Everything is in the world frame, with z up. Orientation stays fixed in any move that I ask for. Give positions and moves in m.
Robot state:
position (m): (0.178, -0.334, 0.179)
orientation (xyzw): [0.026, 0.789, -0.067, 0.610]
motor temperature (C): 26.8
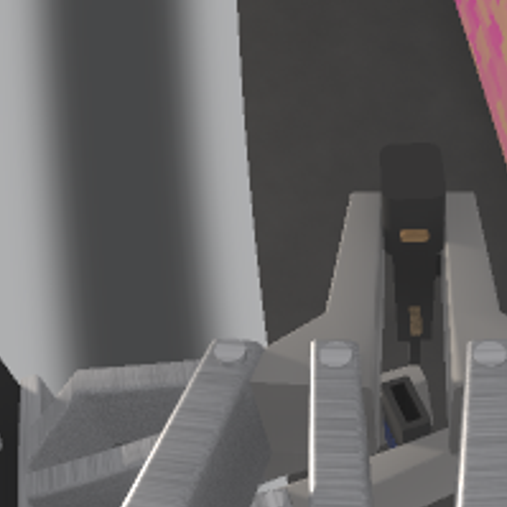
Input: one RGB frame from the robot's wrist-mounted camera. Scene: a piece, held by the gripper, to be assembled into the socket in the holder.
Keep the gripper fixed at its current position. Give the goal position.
(0.178, -0.334, 0.179)
